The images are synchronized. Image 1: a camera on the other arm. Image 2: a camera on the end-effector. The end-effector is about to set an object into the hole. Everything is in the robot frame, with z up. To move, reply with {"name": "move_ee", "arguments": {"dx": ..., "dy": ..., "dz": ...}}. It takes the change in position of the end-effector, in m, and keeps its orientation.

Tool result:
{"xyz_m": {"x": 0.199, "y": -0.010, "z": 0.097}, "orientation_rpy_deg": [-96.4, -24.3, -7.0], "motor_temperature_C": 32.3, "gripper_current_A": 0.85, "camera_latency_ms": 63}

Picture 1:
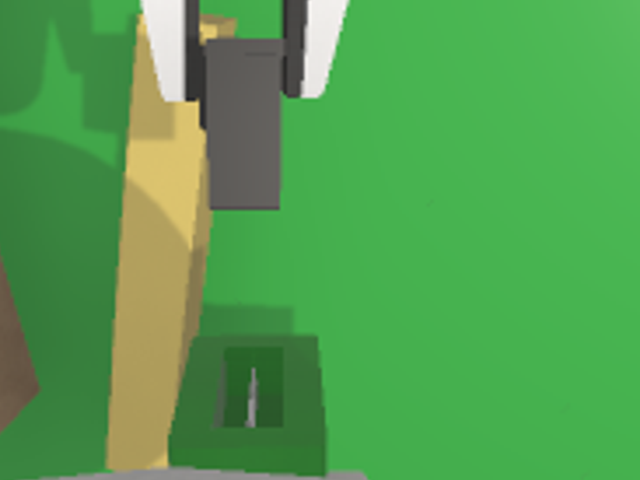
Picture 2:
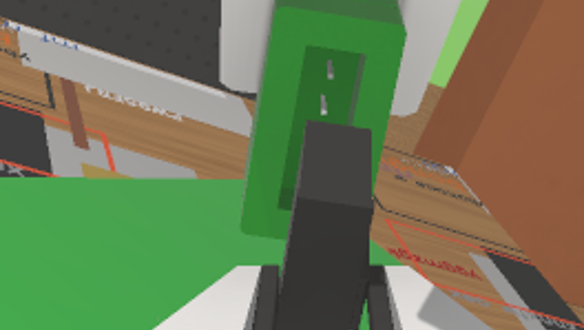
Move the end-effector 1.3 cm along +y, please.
{"name": "move_ee", "arguments": {"dx": 0.000, "dy": 0.013, "dz": 0.000}}
